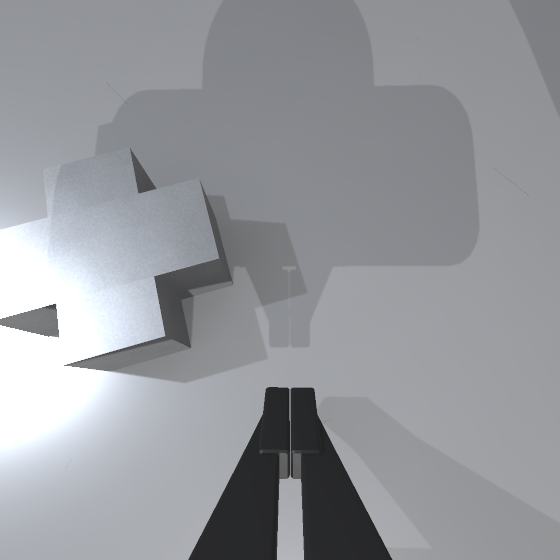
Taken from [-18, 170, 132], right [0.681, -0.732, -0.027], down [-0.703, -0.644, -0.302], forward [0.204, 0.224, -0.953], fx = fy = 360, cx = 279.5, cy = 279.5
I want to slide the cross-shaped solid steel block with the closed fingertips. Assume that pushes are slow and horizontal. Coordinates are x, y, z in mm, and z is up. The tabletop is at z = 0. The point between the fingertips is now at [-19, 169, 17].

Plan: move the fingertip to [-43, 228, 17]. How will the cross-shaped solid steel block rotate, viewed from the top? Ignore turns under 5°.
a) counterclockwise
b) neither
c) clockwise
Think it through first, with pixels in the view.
The push goes from [290, 398] to [106, 324].
In the view, it goes mostly left.
The center of mass is at [119, 261].
The push's line passes below the center of mass.
Pushing left, below the center of mass, turns it clockwise.
Answer: c

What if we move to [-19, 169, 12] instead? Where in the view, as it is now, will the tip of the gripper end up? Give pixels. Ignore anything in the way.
[290, 398]
